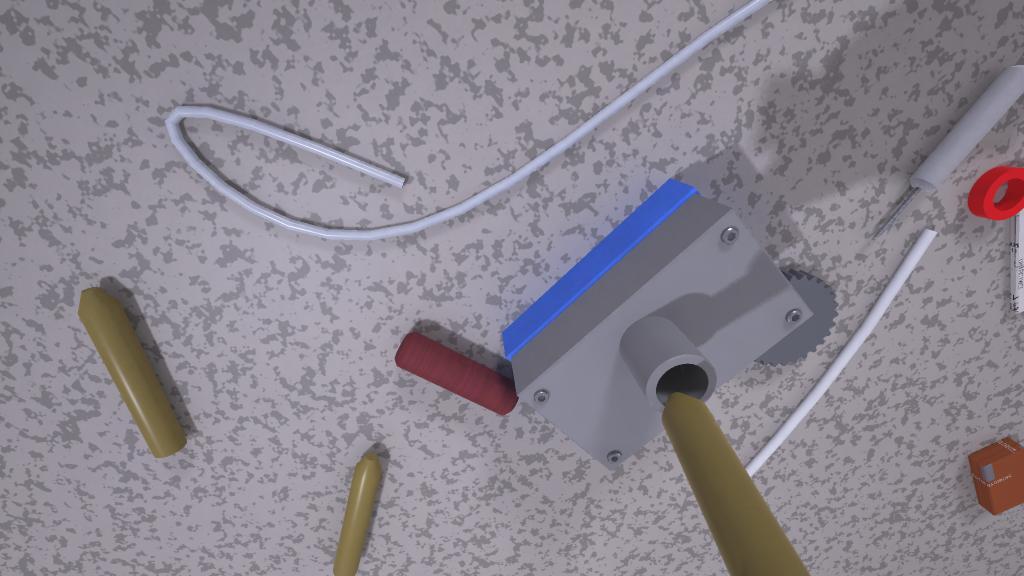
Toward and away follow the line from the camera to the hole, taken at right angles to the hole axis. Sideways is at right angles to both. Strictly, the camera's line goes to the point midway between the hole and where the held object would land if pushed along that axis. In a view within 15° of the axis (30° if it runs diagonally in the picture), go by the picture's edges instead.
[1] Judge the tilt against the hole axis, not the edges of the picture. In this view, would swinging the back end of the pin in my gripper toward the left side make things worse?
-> Yes
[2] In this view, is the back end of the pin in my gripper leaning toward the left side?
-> Yes
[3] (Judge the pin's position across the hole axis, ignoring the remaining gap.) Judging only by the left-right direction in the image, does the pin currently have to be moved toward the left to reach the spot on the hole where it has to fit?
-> No
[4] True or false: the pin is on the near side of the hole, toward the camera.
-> False
